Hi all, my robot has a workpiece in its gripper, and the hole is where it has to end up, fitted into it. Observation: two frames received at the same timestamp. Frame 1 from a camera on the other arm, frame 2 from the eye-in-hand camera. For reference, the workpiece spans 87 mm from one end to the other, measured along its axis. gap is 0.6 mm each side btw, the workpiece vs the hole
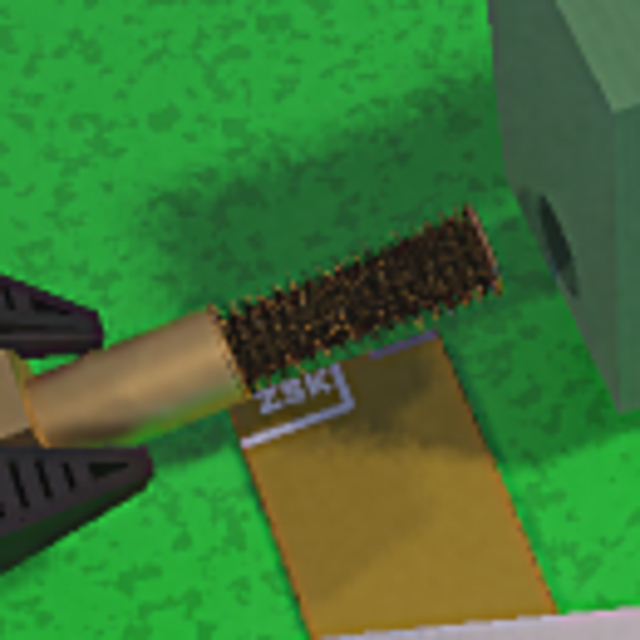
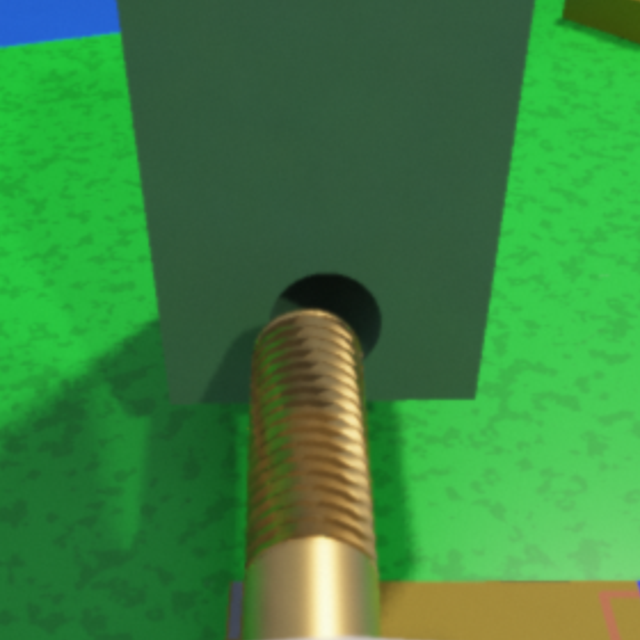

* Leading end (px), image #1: (487, 248)
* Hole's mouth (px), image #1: (558, 246)
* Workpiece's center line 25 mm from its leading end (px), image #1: (339, 307)
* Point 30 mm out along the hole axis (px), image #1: (380, 312)
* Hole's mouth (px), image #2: (325, 325)
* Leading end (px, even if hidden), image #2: (306, 354)
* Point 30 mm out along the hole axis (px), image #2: (331, 449)
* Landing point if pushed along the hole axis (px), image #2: (305, 314)
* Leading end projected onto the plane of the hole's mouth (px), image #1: (550, 225)
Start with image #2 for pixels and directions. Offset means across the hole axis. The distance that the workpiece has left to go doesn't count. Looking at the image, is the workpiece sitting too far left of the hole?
Yes
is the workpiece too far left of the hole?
yes
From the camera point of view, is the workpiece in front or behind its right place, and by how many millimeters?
In front, 2.0 mm
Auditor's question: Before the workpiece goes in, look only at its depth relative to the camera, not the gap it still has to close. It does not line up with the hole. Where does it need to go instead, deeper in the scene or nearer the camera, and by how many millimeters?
Deeper in the scene, 2.0 mm
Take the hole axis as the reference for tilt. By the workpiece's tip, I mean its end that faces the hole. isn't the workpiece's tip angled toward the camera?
yes
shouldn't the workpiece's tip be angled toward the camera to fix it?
no
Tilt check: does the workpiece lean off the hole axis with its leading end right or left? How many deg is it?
0 degrees
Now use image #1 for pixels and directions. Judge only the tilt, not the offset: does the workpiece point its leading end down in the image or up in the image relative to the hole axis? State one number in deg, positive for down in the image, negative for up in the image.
-2
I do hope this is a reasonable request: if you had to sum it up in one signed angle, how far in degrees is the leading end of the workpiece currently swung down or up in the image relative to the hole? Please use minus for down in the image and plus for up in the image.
+2°
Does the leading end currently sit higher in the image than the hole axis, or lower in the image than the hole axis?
Higher
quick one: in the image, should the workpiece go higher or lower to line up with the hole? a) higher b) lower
b
